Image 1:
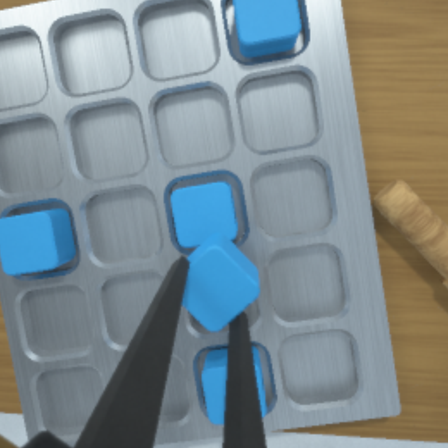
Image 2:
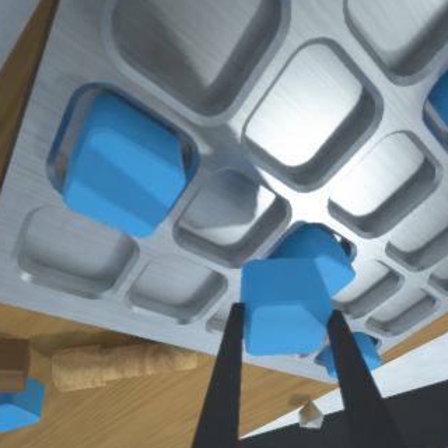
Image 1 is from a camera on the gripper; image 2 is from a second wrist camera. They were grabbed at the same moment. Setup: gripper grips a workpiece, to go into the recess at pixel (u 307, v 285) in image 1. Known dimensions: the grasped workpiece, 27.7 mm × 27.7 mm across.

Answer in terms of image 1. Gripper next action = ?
Swing the workpiece's back end 6° up in the image, pivoting on its leading end. Twist it 34° clockwise, as seen from its back end. Move the workpiece 42 mm right and 11 mm down in the image. Then push it straight in.
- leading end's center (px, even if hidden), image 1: (217, 271)
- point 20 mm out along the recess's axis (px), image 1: (313, 297)
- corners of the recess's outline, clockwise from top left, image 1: (265, 255), (338, 244), (349, 315), (276, 325)
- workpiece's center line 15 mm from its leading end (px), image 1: (215, 283)
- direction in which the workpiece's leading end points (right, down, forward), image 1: [0.05, -0.17, 0.98]
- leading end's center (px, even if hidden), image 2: (276, 286)
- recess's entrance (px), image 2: (177, 293)
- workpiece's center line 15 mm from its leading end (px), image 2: (283, 314)
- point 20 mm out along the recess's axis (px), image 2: (181, 328)
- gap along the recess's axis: 22 mm
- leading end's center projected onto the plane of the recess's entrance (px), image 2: (263, 248)
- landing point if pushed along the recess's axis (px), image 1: (220, 261)
